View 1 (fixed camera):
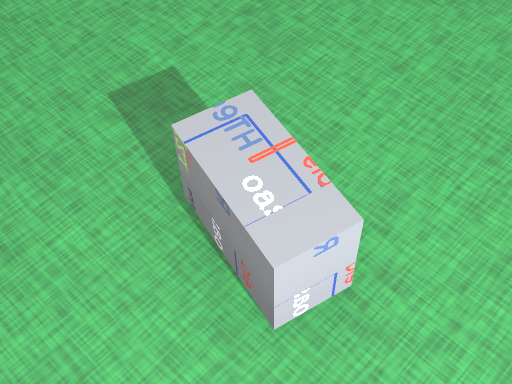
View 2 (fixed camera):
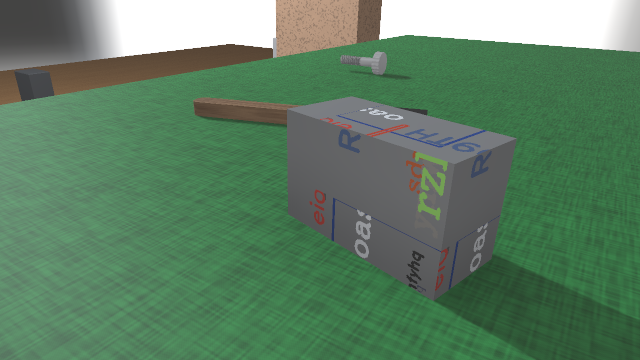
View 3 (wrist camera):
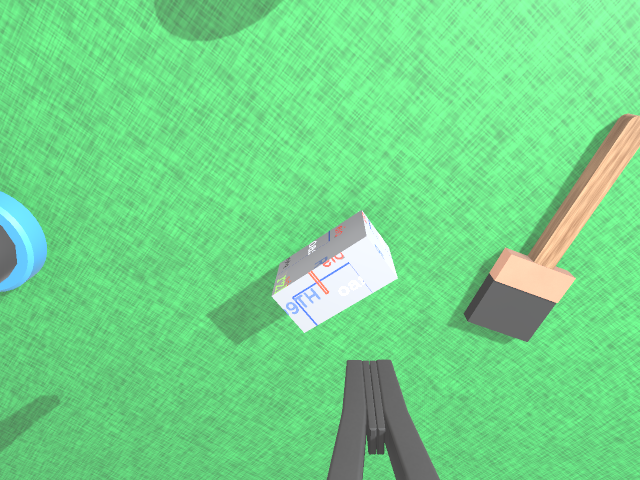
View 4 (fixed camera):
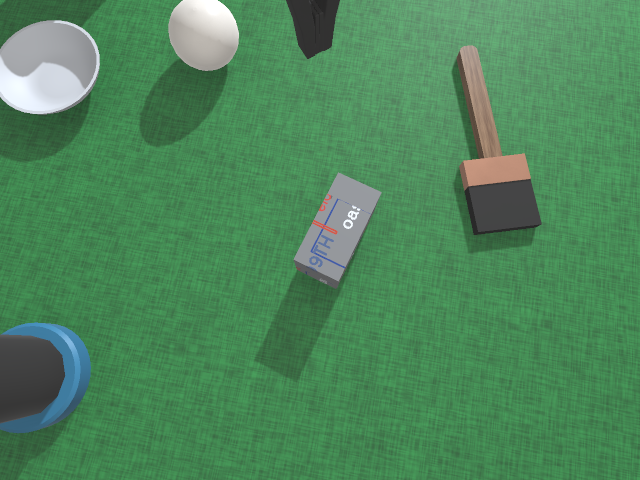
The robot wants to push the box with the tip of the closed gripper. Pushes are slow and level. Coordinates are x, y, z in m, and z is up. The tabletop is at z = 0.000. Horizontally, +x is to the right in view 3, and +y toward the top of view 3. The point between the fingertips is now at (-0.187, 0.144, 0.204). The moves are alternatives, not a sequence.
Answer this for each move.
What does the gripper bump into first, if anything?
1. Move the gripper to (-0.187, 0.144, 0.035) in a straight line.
Nothing
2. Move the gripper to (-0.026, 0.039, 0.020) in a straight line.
Nothing
